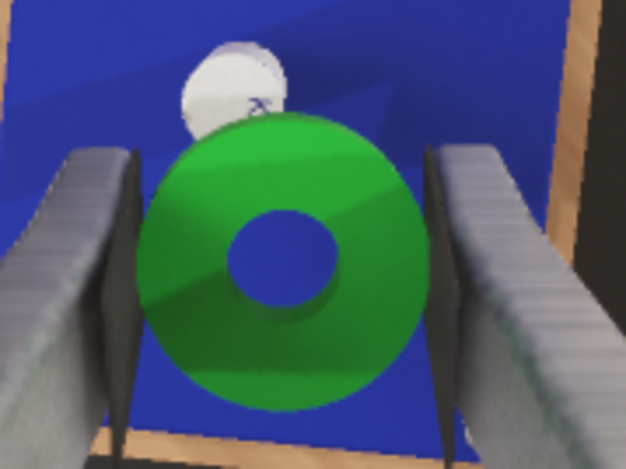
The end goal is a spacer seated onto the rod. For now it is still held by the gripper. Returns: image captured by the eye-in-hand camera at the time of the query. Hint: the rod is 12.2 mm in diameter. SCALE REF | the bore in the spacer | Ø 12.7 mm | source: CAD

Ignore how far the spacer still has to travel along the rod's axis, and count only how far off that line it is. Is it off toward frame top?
No

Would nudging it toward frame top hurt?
No

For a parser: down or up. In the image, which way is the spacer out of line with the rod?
down

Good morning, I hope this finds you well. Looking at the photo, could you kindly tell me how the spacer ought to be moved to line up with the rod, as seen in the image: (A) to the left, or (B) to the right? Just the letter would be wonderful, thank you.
A

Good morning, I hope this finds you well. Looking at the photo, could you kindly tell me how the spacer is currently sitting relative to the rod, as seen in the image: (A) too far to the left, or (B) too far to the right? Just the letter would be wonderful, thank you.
B

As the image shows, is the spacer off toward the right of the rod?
Yes
